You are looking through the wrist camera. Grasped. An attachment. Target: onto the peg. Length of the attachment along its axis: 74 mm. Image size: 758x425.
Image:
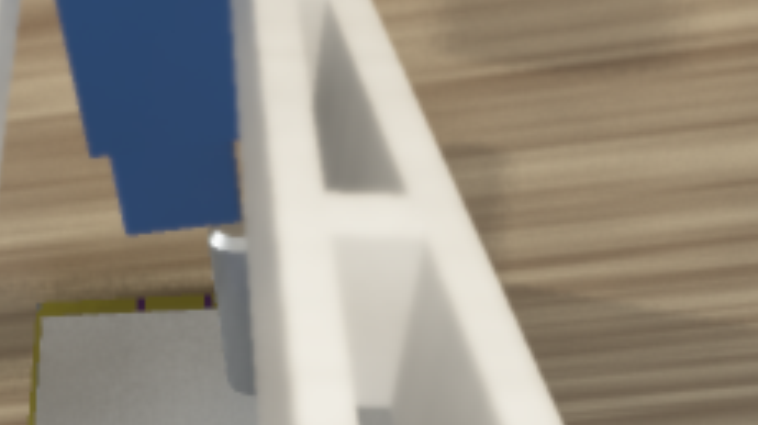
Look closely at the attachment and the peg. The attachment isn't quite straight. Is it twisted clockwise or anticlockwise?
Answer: anticlockwise

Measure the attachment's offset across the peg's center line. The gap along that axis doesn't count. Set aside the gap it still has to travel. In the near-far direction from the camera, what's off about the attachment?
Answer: It's too near the camera.

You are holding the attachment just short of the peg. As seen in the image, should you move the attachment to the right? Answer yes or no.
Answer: Yes

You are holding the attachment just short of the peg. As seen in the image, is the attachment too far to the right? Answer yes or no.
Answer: No

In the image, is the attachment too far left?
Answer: Yes
